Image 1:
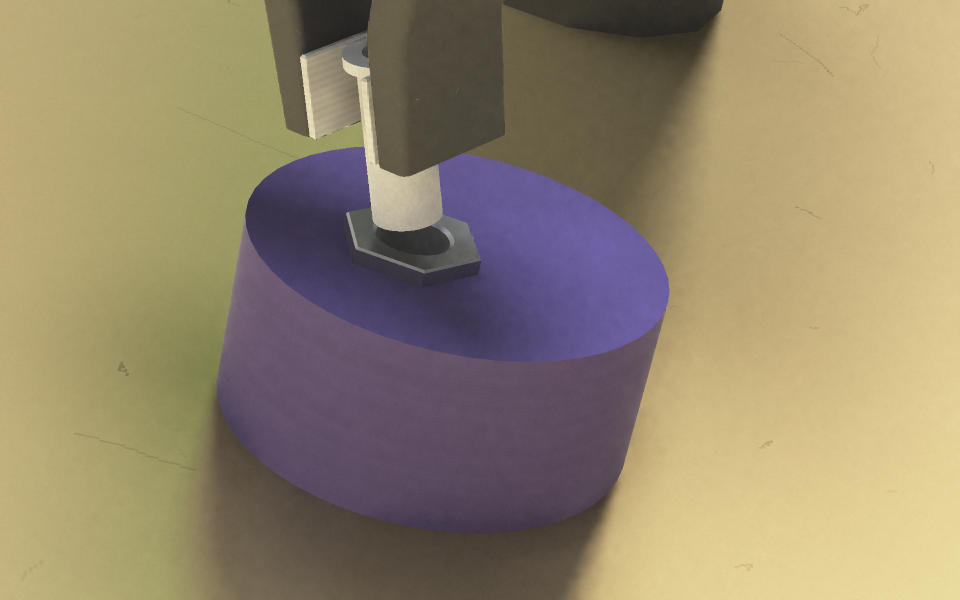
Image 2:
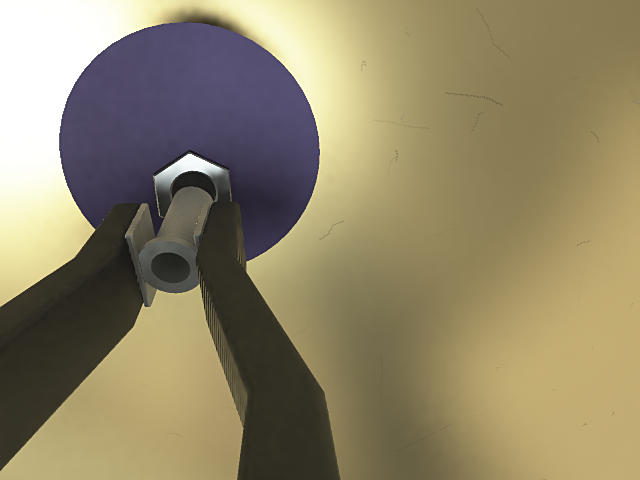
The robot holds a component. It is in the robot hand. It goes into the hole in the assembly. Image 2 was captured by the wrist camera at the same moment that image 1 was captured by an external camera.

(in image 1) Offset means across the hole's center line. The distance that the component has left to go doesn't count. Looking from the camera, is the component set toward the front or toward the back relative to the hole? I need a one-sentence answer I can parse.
It is set toward the front.
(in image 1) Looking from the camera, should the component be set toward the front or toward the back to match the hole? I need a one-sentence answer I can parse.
It should be set toward the back.
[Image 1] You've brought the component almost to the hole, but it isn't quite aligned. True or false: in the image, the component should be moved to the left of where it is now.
False
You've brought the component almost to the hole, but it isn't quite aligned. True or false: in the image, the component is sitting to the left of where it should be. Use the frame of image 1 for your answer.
True
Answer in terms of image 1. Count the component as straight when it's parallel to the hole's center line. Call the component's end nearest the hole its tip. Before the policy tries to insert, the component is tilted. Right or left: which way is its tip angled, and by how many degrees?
Right, 16 degrees
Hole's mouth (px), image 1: [413, 234]
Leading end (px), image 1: [407, 215]
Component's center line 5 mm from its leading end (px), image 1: [404, 189]
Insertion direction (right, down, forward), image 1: [-0.20, 0.86, 0.48]
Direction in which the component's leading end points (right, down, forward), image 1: [0.08, 0.88, 0.47]
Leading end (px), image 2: [193, 204]
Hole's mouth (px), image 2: [194, 193]
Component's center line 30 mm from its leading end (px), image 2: [171, 267]
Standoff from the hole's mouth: 3.9 mm
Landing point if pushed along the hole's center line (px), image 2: [193, 200]
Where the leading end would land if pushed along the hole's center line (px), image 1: [403, 235]
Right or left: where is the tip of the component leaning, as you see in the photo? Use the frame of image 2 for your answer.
right
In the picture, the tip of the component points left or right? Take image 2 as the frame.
right
